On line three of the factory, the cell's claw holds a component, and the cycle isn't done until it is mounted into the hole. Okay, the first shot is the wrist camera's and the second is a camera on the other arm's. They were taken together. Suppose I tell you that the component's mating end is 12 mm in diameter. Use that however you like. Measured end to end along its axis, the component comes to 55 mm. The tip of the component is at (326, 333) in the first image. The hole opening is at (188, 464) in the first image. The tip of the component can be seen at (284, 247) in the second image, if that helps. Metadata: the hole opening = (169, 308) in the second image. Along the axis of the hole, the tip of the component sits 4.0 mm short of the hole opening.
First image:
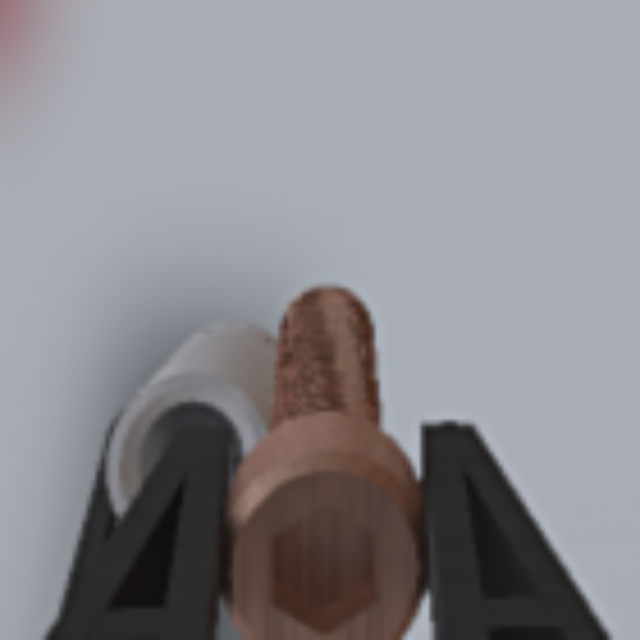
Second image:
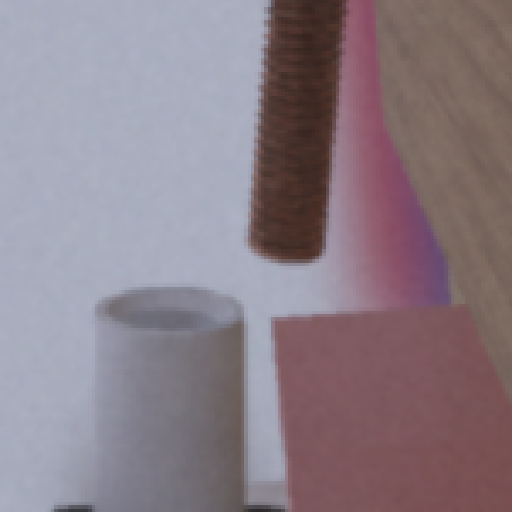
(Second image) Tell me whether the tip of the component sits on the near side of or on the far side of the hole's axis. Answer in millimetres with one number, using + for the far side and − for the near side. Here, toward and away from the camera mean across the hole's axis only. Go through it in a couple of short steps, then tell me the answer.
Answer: The second image: tip at (284, 247), hole at (169, 308)
The first image: tip at (326, 333), hole at (188, 464)
Let g be the gap along the axis, d the offset away from the second image's camera, and s the offset to the right in the second image
s ≈ 16.2 mm
In the second image it looks 8.3 mm out along the axis: 0.95 g + 0.3 d - 0.02 s = 8.3
In the first image it looks -20.2 mm out along the axis: 0.26 g - 0.82 d - 0.51 s = -20.2
Solving: g = 4.1 mm, d = 15.8 mm
Answer: 15.8

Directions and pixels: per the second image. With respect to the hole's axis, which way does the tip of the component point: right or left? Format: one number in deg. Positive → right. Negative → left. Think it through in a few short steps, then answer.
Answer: Tip at (284, 247)
30 mm back along its center line: (303, 48)
If it were straight, that would be at (283, 40)
The difference has a component of 17.5 px right
At about 6.86 px/mm, that's 17.5 / 6.86 = 2.6 mm
Its tail end leans asin(2.6 / 30) = 5° that way, so its tip points left
Answer: -5

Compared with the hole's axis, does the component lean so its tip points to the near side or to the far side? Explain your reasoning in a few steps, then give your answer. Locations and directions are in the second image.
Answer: If it were straight, the component would be seen about 75° from end-on
It's seen about 65° from end-on
Its tail end leans 75 - 65 = 10° to the near side, so its tip points to the far side
Answer: Far side
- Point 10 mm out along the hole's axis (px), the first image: (174, 485)
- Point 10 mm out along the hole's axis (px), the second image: (169, 232)
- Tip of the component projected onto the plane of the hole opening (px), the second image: (285, 276)
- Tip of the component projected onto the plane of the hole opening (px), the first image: (328, 327)

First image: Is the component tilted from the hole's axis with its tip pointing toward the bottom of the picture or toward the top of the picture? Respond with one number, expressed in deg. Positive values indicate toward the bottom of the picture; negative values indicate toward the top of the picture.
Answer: -11

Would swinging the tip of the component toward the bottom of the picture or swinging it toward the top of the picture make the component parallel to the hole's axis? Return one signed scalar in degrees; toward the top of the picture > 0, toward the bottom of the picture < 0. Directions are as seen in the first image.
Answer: -11
